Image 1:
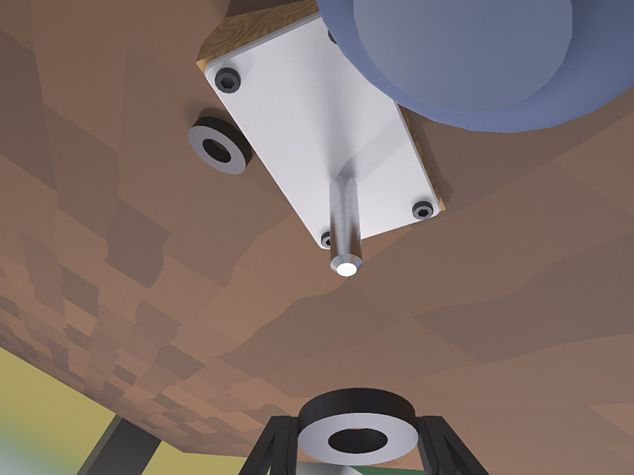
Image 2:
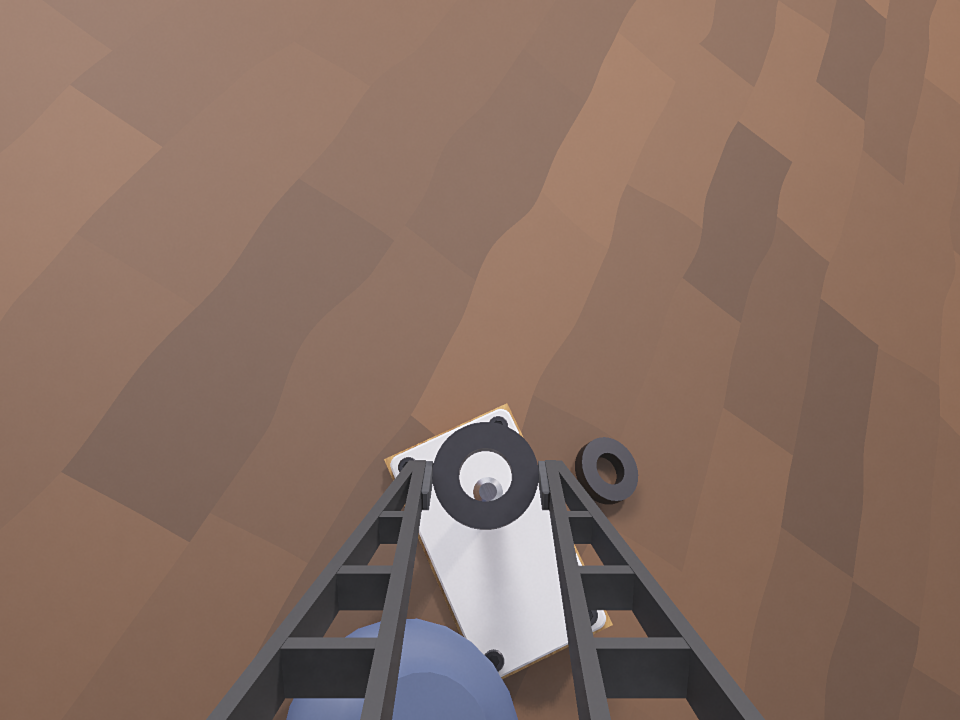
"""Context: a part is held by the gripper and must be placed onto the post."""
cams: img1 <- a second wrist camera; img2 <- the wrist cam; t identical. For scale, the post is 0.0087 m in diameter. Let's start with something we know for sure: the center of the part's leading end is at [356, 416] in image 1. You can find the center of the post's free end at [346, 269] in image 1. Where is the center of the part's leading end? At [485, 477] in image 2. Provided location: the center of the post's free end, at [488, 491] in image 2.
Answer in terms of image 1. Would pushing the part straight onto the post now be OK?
Yes. It's lined up and straight, so slide it straight on.
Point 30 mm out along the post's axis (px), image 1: [351, 368]
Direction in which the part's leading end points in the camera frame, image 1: [-0.01, -0.72, 0.70]
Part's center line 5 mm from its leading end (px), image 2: [485, 474]
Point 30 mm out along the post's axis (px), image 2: [488, 480]
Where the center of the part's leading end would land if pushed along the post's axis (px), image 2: [485, 492]
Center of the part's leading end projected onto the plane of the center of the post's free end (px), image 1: [349, 268]
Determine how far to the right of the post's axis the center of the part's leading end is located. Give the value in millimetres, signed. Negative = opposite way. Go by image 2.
-0.7
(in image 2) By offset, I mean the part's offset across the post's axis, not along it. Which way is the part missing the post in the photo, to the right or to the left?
It's missing it to the left.
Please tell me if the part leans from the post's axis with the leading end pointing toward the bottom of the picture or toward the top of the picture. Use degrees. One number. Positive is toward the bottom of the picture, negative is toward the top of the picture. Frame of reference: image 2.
0
